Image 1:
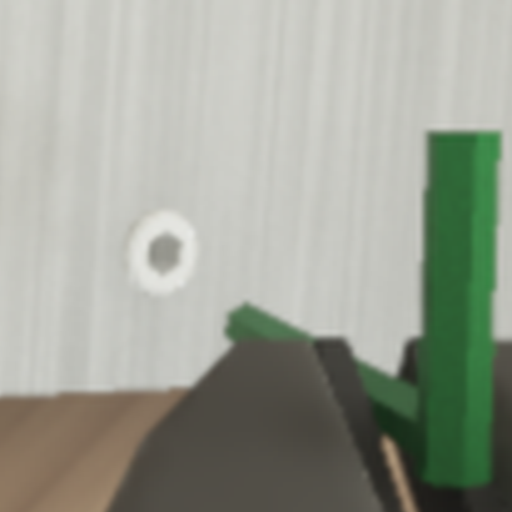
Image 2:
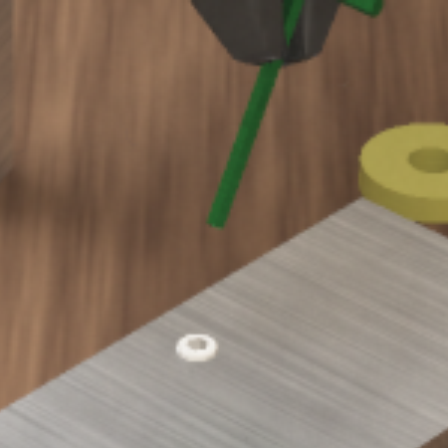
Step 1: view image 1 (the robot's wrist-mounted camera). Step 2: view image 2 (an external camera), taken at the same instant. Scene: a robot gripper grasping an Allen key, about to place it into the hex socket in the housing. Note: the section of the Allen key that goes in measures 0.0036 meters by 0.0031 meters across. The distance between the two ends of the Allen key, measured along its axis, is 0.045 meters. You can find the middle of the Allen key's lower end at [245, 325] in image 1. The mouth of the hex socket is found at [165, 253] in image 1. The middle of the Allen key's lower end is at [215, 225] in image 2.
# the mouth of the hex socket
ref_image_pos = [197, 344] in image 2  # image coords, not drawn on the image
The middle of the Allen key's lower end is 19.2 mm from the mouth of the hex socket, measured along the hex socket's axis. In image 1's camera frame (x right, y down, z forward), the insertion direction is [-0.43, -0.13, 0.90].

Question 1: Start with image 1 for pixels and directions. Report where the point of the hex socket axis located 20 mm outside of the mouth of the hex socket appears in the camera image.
[327, 286]
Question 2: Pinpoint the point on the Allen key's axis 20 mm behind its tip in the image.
[321, 368]
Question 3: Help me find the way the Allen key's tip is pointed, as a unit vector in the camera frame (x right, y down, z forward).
[0.00, -0.10, 0.99]
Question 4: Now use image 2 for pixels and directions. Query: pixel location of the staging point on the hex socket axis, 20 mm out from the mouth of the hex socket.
[201, 242]
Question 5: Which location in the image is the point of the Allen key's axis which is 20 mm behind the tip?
[254, 111]
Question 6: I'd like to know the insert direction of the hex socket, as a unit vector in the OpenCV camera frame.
[0.01, 0.75, 0.66]
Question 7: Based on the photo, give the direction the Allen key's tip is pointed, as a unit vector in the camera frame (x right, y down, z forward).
[-0.30, 0.87, 0.38]
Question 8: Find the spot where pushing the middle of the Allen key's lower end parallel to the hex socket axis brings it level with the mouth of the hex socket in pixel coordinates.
[211, 322]
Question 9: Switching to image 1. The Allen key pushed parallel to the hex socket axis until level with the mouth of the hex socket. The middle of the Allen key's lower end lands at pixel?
[95, 288]
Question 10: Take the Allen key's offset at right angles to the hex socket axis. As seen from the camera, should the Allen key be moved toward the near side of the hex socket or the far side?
far
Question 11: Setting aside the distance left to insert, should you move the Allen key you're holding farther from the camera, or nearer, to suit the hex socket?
Farther
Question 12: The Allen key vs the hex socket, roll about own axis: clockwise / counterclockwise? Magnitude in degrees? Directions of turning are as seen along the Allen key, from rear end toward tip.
Hard to tell from this view: probably between 9.0 deg clockwise and 24.0 deg counterclockwise. I'd look again from closer, or from another side.
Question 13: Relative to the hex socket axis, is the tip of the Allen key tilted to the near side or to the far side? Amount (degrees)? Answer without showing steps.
25.0 deg to the far side
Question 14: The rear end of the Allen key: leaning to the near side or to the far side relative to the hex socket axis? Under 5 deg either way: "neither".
near side
